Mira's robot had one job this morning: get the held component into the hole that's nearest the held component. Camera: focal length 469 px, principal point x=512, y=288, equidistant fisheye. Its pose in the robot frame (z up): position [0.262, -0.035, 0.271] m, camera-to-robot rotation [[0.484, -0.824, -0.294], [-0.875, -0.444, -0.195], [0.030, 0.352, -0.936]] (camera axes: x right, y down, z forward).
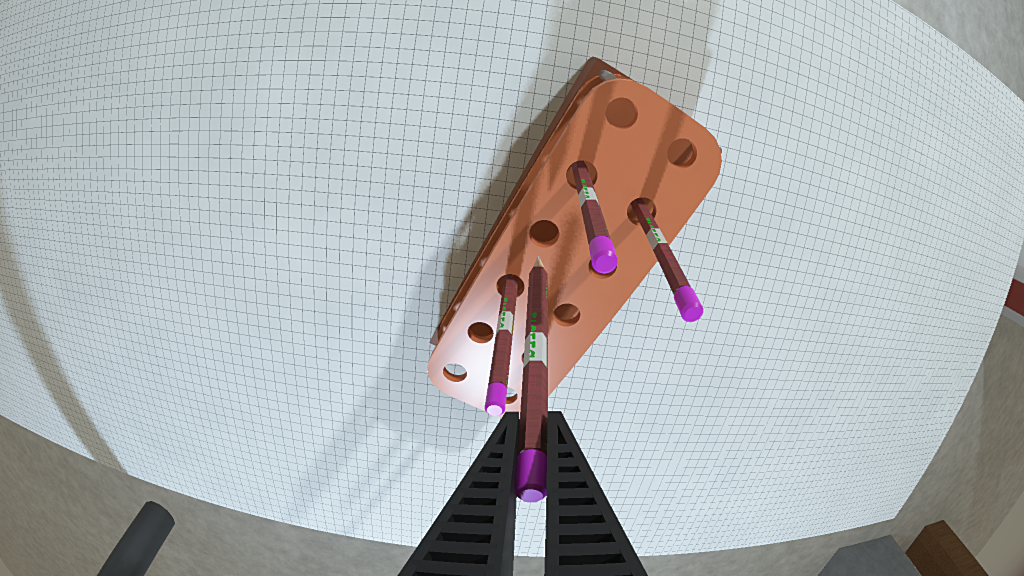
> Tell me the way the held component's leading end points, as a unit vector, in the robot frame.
[0.19, 0.00, -0.98]
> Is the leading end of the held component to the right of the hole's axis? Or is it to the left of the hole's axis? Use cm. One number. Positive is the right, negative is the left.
-0.2
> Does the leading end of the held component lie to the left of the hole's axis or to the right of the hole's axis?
left
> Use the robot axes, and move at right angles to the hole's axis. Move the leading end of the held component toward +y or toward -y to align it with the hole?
-y
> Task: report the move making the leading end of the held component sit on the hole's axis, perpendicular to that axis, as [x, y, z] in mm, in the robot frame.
[1.9, -1.7, 0.4]
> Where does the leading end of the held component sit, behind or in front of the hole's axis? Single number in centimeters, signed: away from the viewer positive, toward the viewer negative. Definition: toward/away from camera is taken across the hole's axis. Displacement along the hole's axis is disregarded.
0.1
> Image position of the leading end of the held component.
x=538, y=257
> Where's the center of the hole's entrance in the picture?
x=544, y=233
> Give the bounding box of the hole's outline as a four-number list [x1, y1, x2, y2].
[529, 219, 559, 247]
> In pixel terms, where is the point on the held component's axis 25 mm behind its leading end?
x=537, y=286
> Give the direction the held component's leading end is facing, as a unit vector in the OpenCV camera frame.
[0.06, -0.50, 0.86]
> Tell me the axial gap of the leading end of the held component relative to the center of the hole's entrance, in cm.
2.3
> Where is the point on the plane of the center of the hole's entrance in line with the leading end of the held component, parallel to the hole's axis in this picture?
x=539, y=235
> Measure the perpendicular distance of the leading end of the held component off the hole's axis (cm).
0.3
